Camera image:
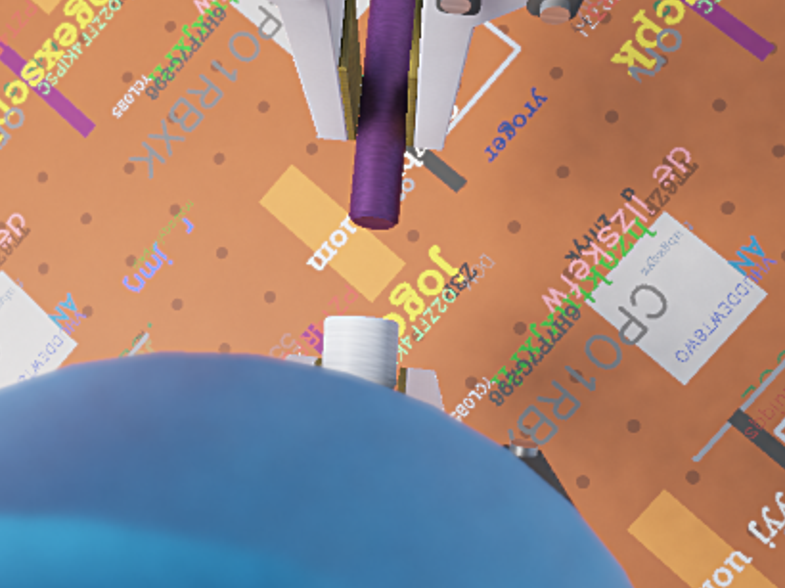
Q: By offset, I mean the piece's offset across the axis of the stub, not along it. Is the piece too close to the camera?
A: No.
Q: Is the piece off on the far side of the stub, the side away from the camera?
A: Yes
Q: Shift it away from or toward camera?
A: Toward
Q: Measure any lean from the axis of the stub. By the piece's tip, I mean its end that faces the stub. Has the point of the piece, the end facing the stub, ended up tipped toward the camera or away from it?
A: Toward the camera
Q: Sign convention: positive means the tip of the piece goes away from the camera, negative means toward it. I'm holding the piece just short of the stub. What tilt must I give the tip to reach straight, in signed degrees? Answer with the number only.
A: 3
